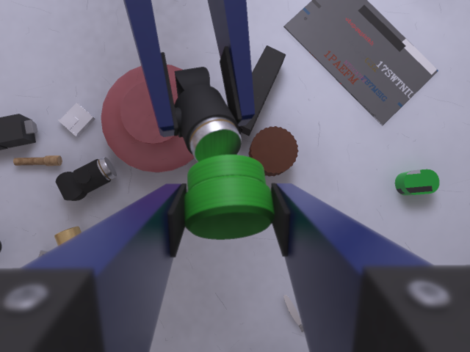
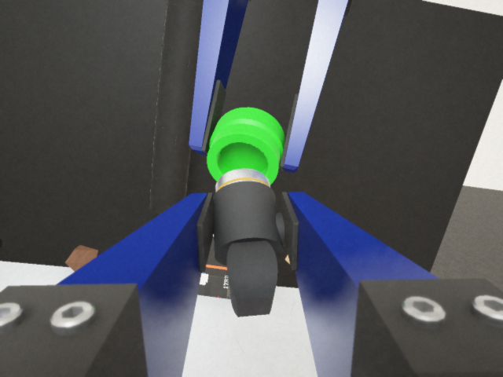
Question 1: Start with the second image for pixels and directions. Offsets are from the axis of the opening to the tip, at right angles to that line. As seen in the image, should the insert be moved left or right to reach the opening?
Left

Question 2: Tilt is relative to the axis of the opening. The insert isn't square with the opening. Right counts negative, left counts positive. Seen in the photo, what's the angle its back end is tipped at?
-16°

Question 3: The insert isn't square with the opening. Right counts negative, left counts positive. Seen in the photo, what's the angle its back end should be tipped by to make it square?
16°

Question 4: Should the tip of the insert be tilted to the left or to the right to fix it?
The tip should be tilted to the right.

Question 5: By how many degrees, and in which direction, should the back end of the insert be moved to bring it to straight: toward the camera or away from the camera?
12°, toward the camera

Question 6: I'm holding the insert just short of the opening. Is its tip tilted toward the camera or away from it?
Toward the camera.

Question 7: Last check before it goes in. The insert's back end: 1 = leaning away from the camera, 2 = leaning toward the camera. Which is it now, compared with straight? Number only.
1
